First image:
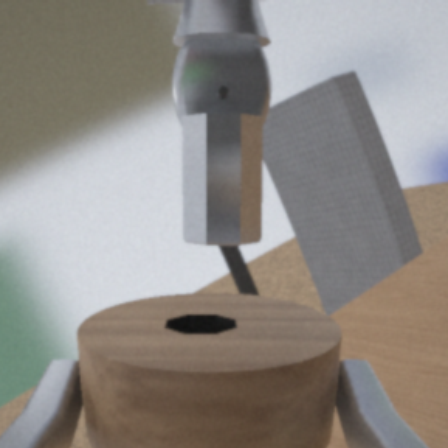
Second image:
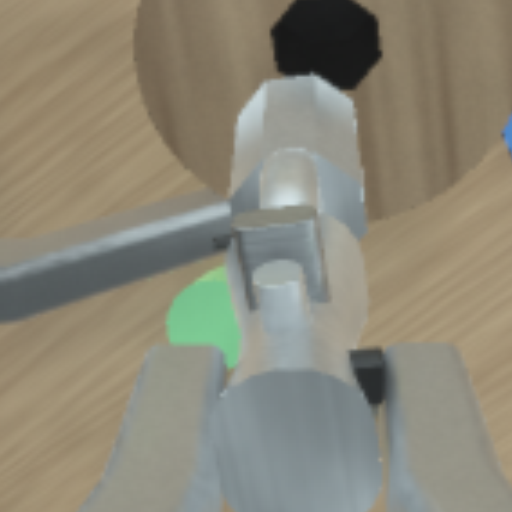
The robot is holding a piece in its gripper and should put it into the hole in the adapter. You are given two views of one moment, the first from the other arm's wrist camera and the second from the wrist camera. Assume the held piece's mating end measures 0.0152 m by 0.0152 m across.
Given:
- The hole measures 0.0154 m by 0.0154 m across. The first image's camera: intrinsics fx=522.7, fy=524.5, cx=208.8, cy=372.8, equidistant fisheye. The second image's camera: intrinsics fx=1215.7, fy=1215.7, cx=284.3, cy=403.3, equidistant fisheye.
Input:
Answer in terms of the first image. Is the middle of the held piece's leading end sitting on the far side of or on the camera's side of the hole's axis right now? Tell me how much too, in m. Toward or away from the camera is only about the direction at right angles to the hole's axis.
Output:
0.005 m to the camera's side
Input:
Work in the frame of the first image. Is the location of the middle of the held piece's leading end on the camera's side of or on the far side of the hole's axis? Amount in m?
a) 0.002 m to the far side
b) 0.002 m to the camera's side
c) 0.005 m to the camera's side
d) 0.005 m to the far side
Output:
c
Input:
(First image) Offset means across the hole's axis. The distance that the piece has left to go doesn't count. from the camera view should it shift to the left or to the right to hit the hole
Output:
to the left
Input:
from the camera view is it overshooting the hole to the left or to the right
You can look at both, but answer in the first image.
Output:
to the right
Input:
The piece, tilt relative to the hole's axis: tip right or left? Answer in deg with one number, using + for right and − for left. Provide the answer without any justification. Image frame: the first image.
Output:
0
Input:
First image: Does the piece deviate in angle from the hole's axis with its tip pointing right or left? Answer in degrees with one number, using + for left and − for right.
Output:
0
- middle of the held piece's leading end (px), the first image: (221, 240)
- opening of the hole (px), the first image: (201, 323)
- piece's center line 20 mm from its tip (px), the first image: (222, 139)
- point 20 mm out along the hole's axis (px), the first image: (200, 230)
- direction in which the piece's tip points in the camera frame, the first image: [0.00, 0.93, 0.37]
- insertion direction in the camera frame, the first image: [0.00, 0.93, 0.37]
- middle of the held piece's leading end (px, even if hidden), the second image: (298, 127)
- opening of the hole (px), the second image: (326, 43)
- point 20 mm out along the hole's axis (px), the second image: (329, 97)
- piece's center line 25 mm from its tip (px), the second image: (298, 218)
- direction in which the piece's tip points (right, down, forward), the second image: [0.01, -0.61, 0.79]
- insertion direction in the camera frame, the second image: [0.01, -0.61, 0.79]
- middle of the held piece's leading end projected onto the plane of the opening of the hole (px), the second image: (299, 74)
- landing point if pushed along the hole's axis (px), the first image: (221, 329)
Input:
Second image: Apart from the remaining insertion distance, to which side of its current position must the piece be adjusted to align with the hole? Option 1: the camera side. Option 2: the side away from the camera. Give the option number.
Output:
1
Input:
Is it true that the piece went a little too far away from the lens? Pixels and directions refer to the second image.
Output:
Yes
